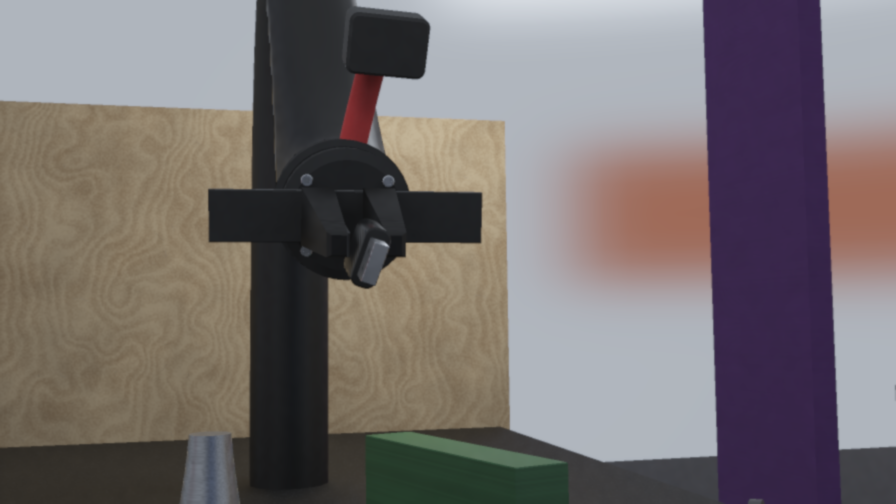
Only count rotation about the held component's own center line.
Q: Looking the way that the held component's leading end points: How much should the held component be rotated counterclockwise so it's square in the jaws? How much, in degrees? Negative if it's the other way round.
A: -19
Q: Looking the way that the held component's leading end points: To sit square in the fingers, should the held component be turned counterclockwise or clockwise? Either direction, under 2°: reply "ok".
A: clockwise
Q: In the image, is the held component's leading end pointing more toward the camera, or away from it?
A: toward
